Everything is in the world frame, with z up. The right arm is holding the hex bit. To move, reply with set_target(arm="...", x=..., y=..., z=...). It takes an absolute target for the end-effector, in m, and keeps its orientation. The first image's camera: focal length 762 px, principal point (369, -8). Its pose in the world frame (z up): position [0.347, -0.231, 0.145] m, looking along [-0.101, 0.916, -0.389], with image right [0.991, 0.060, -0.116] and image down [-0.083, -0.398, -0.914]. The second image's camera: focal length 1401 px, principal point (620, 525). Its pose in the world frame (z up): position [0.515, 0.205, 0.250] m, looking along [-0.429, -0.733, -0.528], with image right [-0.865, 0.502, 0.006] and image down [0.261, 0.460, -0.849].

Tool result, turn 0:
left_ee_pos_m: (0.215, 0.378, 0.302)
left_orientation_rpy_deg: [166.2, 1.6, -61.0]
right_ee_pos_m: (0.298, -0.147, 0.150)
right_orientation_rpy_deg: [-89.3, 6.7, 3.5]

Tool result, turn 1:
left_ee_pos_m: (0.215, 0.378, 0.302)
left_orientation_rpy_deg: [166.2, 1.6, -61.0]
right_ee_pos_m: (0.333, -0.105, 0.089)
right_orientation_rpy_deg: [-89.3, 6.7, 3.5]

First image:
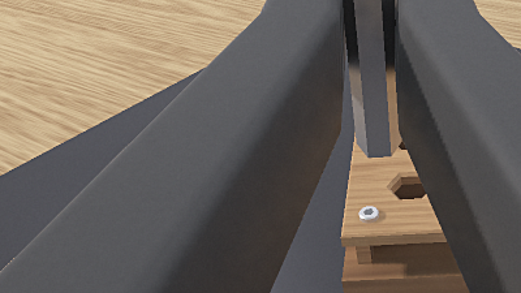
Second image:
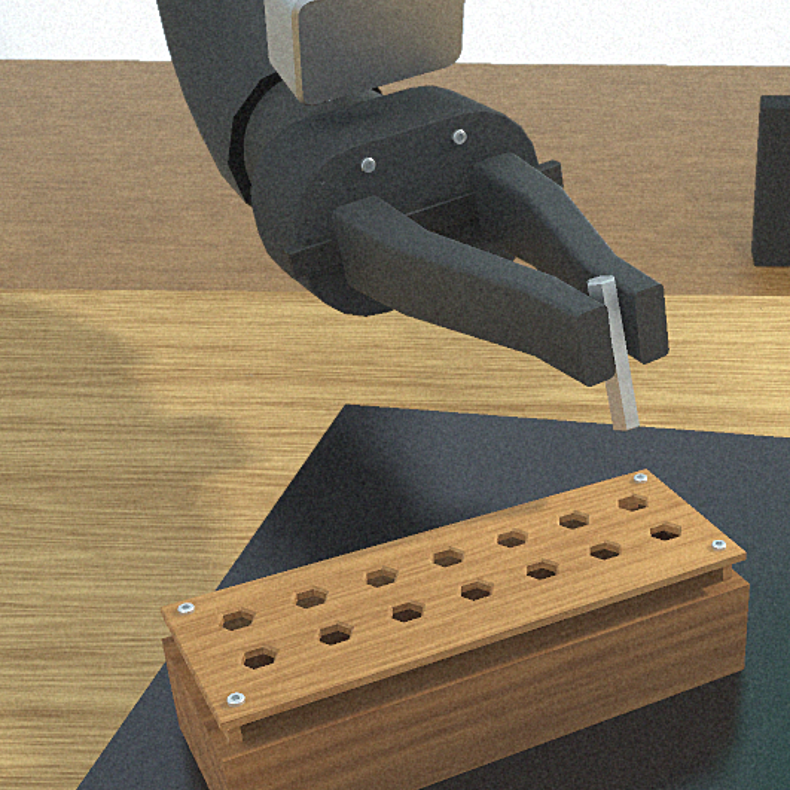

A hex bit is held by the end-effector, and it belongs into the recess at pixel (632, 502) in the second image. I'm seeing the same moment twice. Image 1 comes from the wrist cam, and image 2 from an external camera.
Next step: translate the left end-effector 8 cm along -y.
set_target(arm="left", x=0.215, y=0.298, z=0.302)
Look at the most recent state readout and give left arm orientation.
[166.2, 1.6, -61.0]
